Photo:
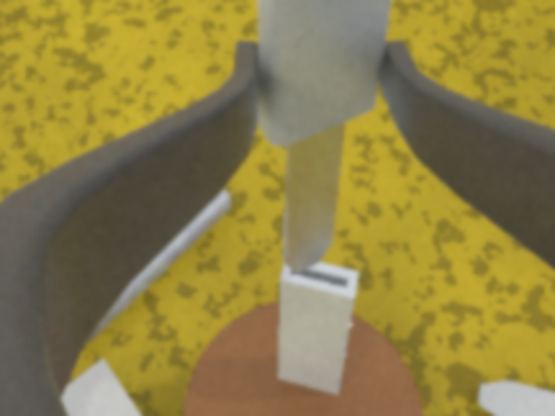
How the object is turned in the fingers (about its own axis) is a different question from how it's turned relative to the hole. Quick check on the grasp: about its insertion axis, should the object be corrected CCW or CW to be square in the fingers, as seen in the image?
CW
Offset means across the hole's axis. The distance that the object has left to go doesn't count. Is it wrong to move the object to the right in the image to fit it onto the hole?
No
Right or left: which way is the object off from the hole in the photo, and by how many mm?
Left, 3.2 mm
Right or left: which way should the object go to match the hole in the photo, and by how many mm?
Right, 3.2 mm
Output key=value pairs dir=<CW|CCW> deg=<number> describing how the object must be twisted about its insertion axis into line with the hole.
dir=CW deg=40.0
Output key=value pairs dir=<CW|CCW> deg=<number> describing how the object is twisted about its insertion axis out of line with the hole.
dir=CCW deg=40.0
